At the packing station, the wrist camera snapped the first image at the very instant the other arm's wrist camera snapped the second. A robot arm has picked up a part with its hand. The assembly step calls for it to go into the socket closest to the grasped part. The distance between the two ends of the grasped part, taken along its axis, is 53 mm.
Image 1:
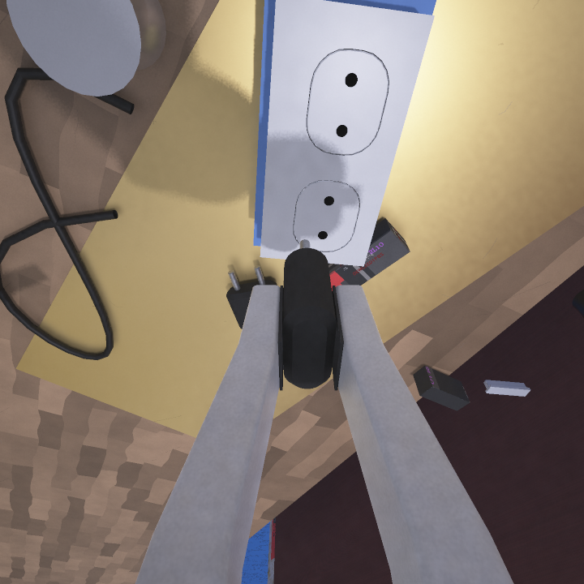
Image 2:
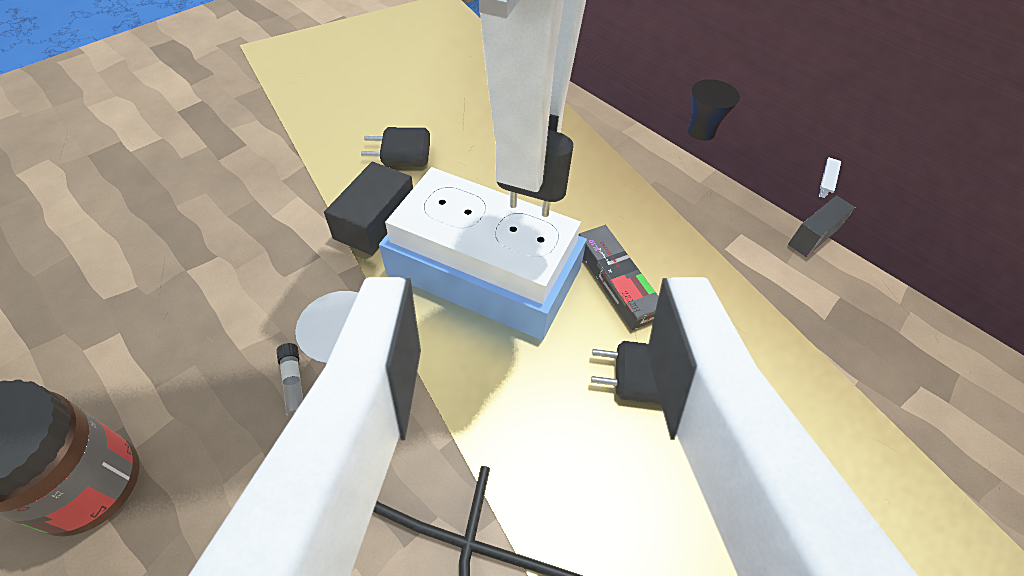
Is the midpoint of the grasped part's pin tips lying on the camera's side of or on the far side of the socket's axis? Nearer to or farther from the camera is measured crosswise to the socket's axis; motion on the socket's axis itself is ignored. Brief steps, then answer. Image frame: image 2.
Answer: Image 2: tip at (529, 210), socket at (526, 234)
Image 1: tip at (304, 262), socket at (325, 218)
Let g be the gap along the axis, d the offset away from image 2's camera, and s the offset to the right in image 2
s ≈ 0.0 mm
In image 2 it looks 13.4 mm out along the axis: 0.66 g + 0.75 d = 13.4
In image 1 it looks -12.0 mm across the axis (right is positive): 1.0 d + 0.06 s = -12.0
Solving: g = 33.9 mm, d = -12.0 mm
So: camera's side
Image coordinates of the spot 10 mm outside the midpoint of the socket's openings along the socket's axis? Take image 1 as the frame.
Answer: (327, 228)
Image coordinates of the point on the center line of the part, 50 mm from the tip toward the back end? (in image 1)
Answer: (308, 349)
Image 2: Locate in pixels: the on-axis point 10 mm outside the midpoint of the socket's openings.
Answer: (527, 223)
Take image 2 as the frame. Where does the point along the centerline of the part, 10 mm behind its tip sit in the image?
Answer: (530, 197)
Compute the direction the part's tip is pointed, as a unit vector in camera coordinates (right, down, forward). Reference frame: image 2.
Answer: [-0.03, 0.58, 0.81]
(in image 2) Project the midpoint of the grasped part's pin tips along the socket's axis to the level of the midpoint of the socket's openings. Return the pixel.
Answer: (525, 249)
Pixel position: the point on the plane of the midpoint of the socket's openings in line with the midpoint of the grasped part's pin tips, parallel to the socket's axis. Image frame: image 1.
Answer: (302, 224)
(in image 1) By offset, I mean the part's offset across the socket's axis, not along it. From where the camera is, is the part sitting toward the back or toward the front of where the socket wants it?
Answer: back
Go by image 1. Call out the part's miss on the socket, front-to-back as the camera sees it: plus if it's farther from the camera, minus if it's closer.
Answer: +1.6 mm
